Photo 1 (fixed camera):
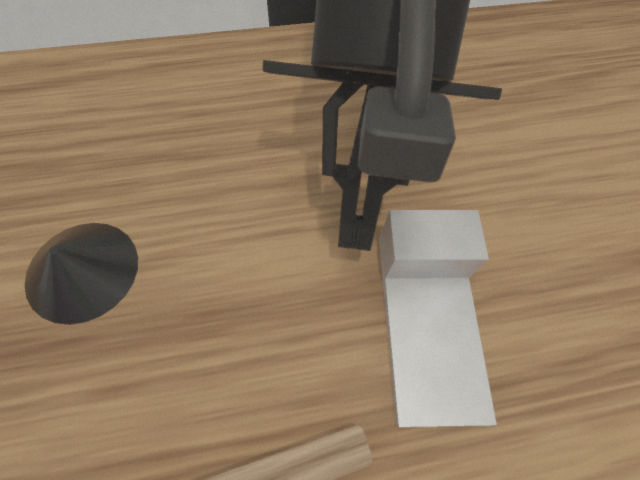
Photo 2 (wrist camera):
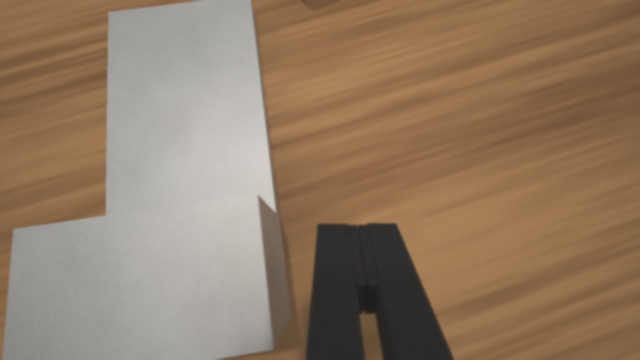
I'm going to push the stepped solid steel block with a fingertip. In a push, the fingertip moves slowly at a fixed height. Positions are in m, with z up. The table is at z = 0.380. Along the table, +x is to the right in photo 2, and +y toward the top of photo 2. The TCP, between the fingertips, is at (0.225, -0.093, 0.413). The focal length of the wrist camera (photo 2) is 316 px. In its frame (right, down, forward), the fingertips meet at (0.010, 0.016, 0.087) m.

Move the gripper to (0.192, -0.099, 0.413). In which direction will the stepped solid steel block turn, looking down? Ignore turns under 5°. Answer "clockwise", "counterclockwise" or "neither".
clockwise
